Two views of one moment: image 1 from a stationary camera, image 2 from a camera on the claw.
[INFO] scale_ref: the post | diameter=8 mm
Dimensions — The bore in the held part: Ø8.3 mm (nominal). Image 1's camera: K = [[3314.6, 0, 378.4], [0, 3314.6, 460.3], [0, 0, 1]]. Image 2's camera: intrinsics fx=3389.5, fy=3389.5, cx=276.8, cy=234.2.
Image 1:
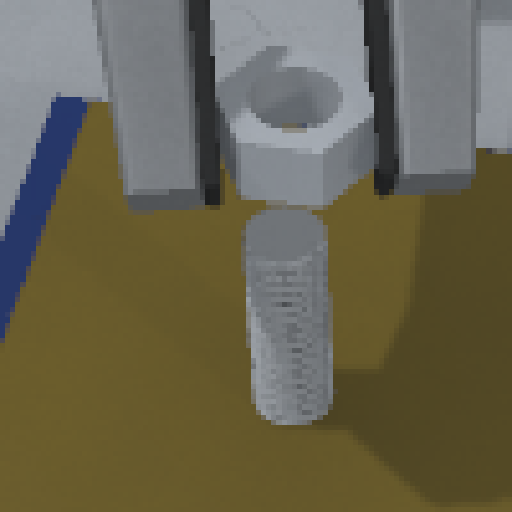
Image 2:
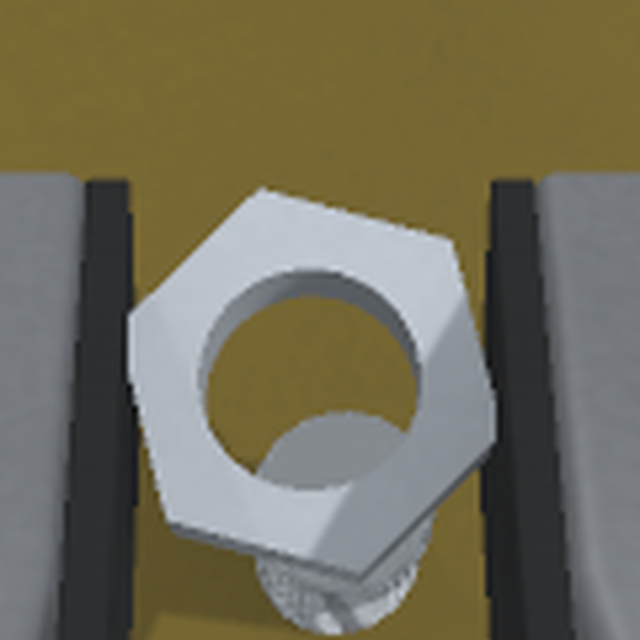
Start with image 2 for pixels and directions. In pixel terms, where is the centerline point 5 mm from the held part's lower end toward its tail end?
(310, 385)
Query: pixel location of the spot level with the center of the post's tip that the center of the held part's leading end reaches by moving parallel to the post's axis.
(308, 443)
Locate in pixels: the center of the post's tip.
(344, 501)
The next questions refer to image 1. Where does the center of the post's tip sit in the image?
(283, 234)
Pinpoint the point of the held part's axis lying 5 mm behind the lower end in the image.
(295, 113)
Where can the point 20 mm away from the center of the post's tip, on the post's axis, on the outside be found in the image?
(274, 73)
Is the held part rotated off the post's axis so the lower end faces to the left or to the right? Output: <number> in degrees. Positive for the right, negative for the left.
-1
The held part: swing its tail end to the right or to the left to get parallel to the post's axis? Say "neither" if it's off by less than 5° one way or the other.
neither
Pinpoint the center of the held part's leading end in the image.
(296, 156)
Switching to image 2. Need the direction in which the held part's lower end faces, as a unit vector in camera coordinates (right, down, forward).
[0.02, 0.17, 0.99]
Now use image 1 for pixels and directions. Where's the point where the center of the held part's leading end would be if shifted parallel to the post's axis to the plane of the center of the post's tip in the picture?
(301, 252)
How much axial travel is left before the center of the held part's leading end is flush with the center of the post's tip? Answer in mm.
12.3 mm
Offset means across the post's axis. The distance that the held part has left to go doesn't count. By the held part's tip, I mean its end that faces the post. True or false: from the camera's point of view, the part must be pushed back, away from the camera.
True
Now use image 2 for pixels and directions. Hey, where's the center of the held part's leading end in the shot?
(311, 401)
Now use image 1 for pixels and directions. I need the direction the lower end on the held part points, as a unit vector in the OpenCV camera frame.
[0.00, 0.67, 0.74]
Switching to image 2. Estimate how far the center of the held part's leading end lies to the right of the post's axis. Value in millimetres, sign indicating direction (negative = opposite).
-1.5
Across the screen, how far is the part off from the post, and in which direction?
1.5 mm to the left
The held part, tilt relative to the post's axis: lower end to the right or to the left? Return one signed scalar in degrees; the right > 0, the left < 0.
1
